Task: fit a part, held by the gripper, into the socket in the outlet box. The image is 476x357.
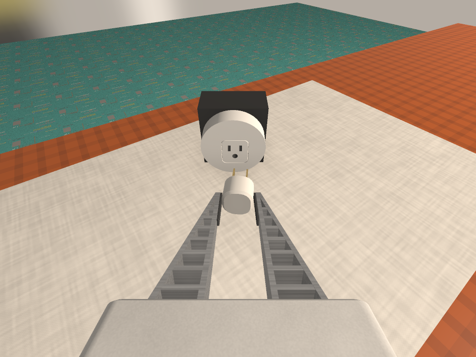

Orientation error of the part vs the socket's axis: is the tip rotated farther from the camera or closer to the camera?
farther
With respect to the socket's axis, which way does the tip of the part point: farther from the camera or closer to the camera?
farther
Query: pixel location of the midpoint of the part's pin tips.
(240, 174)
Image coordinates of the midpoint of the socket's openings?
(234, 152)
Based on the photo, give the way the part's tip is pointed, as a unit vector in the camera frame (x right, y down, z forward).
[0.09, -0.66, 0.75]
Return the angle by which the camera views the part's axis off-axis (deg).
41
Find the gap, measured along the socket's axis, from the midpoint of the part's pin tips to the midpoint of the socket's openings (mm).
40.6
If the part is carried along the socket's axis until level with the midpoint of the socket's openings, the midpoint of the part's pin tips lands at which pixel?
(240, 149)
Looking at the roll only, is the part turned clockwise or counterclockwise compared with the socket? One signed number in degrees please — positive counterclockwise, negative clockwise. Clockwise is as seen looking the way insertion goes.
0
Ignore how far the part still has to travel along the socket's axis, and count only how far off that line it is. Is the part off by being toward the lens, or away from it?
Toward the lens, 3.9 mm.
